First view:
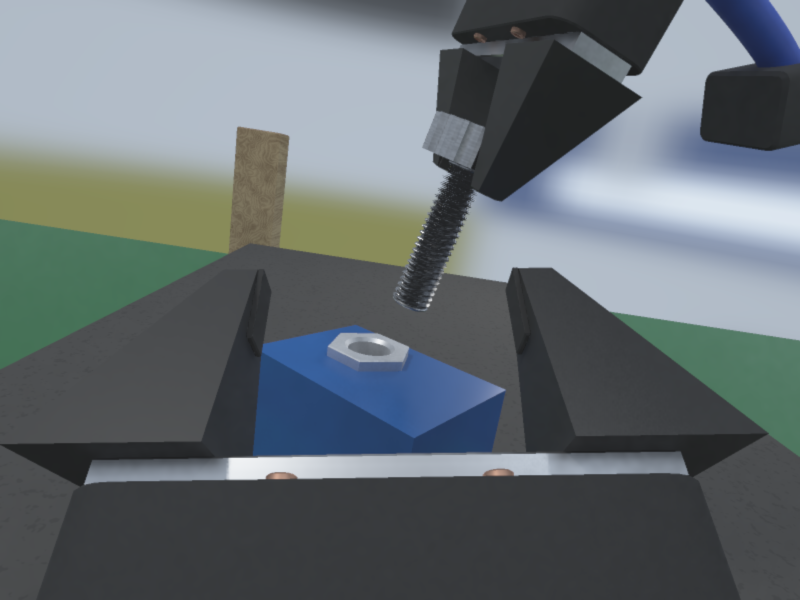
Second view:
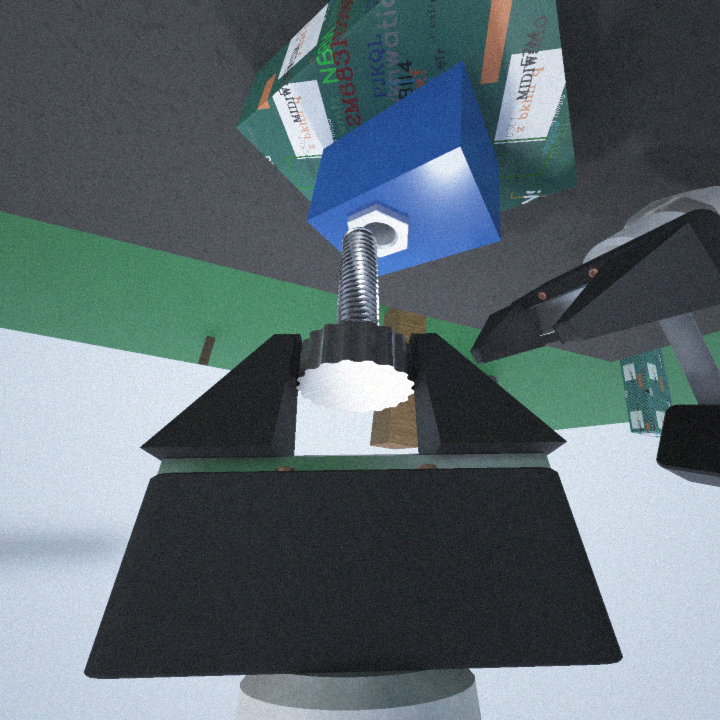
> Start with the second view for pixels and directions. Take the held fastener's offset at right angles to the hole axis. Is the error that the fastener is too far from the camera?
No

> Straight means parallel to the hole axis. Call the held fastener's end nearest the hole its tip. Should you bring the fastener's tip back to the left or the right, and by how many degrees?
The right, 5°

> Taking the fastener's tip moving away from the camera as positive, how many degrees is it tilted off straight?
12°

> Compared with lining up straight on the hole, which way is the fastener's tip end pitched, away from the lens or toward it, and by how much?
Away from the lens, 12°

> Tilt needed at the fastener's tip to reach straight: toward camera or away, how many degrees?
Toward, 12°

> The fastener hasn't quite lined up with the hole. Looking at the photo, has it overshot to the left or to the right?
It has overshot to the left.

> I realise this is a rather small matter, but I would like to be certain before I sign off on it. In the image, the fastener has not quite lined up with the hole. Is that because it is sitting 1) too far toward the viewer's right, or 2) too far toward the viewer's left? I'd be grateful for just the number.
2
